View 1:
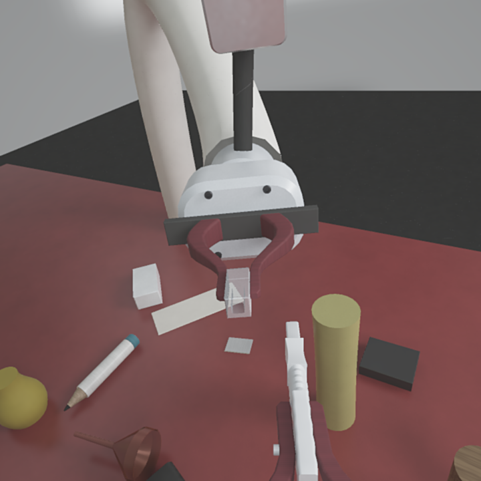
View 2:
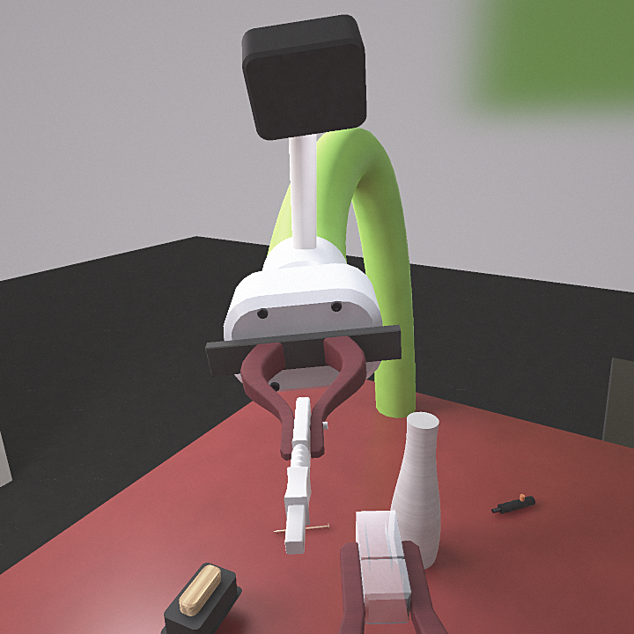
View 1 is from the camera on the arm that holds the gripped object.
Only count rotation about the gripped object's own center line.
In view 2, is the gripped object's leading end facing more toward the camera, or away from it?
toward
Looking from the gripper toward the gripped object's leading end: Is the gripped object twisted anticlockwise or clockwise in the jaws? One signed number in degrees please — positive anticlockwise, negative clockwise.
2
